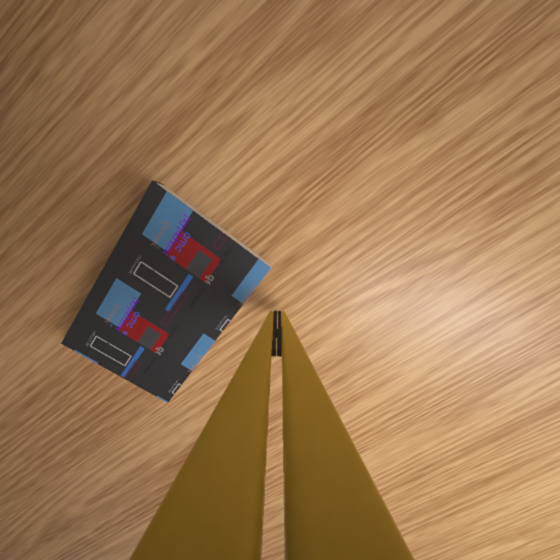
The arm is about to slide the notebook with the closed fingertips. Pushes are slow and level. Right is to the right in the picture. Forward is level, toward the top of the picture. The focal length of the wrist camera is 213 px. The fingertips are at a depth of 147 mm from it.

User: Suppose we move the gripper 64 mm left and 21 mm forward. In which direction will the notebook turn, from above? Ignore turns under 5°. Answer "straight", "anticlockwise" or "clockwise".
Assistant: anticlockwise

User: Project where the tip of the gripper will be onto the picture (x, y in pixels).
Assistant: [180, 283]

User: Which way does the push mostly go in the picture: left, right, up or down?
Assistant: left

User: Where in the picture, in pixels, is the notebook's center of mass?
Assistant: [165, 304]

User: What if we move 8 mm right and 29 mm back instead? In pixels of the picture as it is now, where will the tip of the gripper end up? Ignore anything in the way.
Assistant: [287, 350]
